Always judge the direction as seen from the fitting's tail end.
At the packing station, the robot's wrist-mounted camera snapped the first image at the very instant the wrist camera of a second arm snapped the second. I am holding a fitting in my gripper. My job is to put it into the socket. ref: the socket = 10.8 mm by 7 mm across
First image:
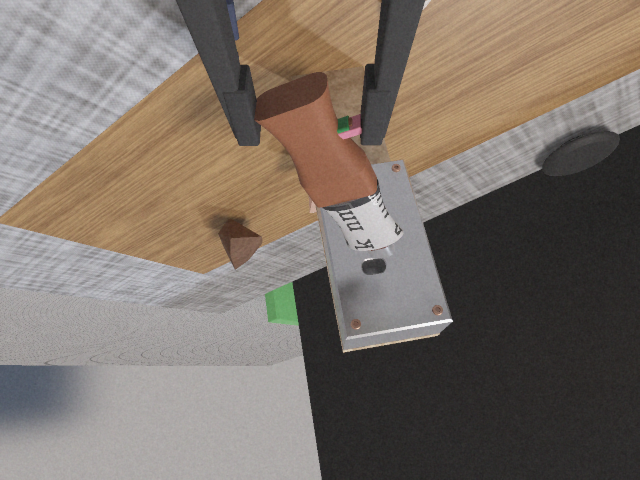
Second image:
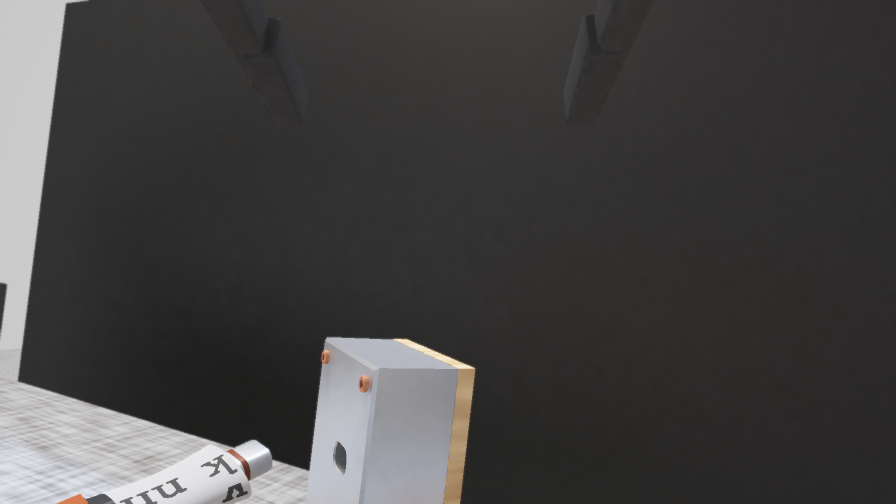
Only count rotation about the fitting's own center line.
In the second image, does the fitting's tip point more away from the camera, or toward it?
Away
